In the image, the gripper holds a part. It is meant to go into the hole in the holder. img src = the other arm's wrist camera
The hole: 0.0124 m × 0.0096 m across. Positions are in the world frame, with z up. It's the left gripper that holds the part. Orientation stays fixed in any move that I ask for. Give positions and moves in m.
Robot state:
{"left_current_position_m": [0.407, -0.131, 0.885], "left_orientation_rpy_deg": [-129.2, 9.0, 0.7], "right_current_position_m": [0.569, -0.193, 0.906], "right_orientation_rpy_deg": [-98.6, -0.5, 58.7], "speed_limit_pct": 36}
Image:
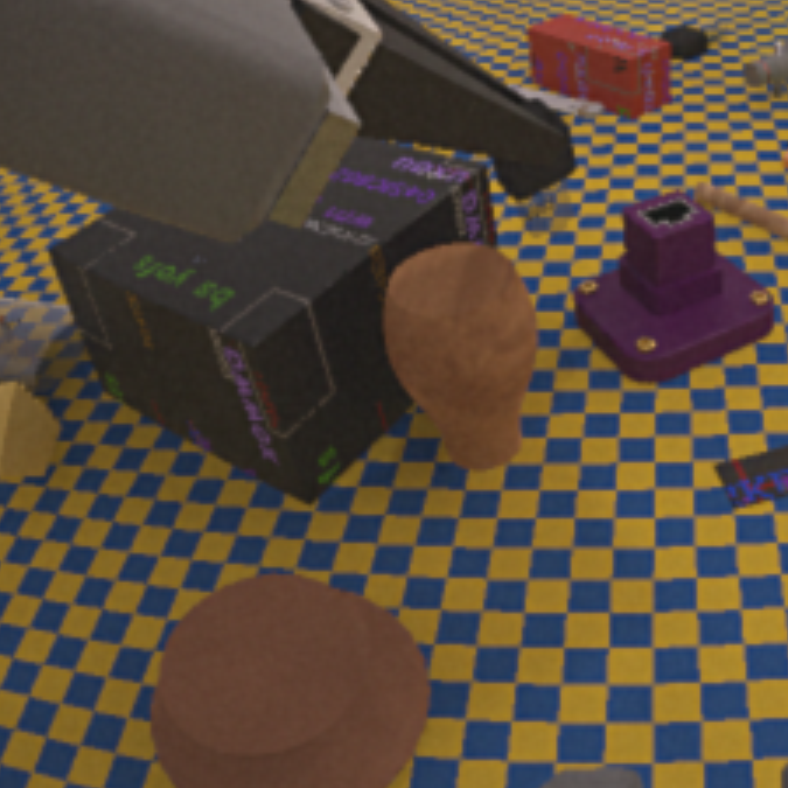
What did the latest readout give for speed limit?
36%

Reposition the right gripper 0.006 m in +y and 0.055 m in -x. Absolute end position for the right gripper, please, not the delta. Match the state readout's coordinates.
[0.514, -0.187, 0.906]
